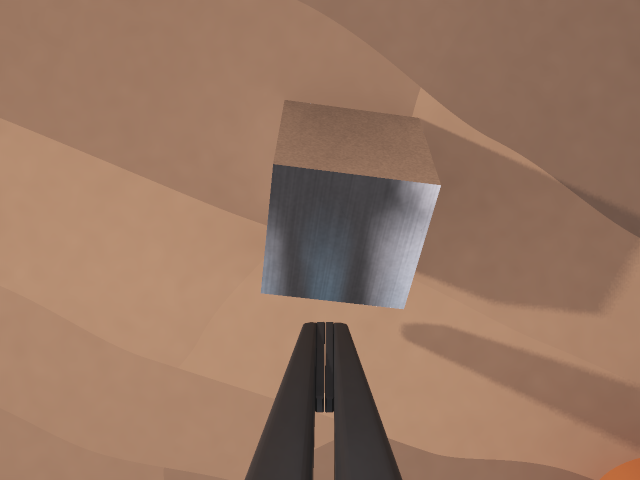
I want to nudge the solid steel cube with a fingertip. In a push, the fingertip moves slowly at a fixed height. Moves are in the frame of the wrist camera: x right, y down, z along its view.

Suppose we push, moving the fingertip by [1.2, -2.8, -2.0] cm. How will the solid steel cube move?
It slides, and turns counterclockwise by about 15° (seen from above).
